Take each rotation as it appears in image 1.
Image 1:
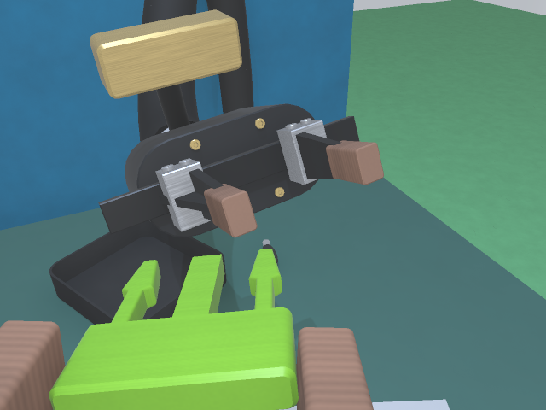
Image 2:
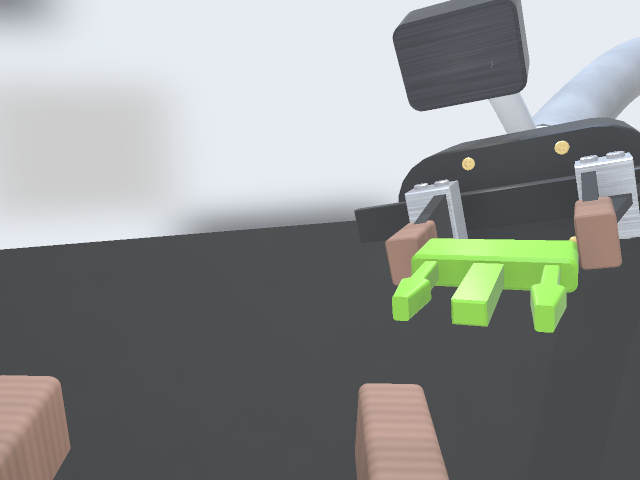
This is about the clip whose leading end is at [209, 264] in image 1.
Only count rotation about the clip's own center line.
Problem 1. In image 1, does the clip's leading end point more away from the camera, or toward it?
Away

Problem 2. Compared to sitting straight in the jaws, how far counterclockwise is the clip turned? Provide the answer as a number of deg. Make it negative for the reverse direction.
8
